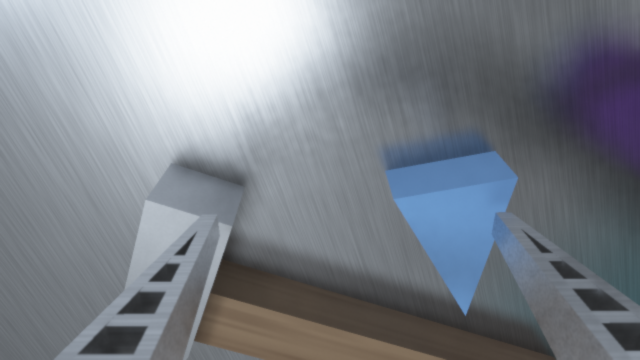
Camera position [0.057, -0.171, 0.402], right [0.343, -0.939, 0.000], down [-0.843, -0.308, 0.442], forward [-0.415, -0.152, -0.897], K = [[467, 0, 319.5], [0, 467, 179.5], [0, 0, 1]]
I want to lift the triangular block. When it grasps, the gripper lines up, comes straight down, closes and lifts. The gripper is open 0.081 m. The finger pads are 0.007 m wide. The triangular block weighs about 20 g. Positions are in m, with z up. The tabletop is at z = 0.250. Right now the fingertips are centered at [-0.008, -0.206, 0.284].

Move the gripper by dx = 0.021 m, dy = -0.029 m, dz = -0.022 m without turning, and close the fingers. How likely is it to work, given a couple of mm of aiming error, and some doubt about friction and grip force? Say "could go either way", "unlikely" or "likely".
could go either way

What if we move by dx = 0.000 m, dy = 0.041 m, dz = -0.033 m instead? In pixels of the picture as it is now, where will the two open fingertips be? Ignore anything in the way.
[123, 139] and [357, 137]

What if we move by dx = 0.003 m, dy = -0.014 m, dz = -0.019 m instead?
[273, 199] and [515, 198]
